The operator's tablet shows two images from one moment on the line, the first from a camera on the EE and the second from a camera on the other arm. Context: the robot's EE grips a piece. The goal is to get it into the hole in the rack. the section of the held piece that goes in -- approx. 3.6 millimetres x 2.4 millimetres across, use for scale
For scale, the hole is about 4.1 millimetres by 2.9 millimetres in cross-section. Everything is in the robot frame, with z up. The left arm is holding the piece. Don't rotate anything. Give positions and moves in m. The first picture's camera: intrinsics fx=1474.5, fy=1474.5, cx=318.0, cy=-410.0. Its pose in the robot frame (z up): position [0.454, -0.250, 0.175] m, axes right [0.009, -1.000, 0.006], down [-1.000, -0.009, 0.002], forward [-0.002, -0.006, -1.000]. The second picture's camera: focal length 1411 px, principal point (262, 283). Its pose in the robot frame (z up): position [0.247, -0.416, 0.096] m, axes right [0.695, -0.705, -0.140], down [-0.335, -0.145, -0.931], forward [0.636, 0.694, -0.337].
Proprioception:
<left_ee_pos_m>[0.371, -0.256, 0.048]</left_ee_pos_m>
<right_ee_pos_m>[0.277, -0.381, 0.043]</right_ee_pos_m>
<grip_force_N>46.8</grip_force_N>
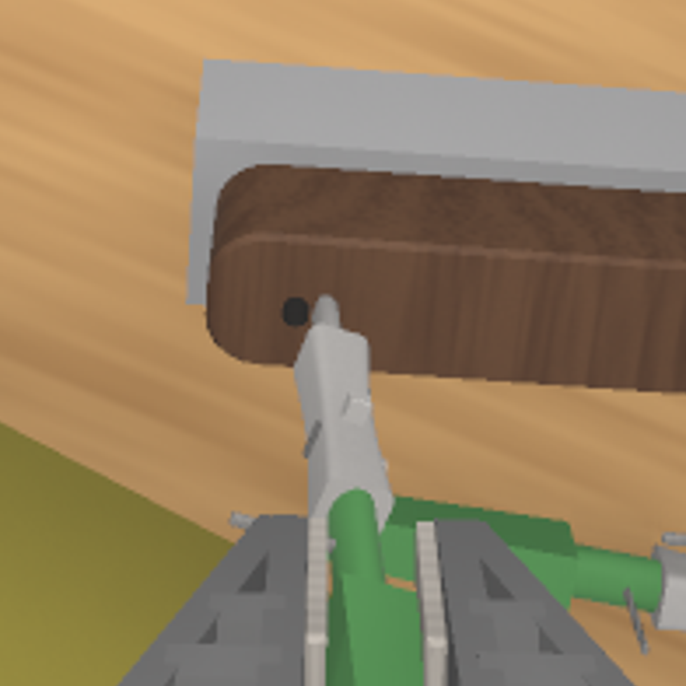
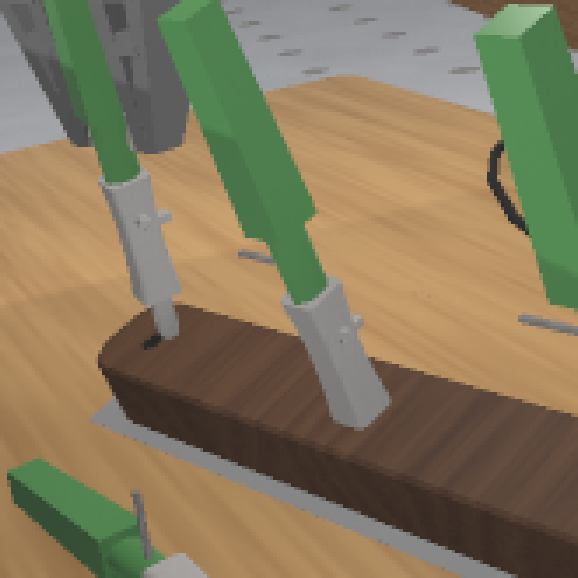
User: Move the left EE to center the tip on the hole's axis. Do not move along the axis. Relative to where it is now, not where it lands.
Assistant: [-0.002, 0.003, -0.001]
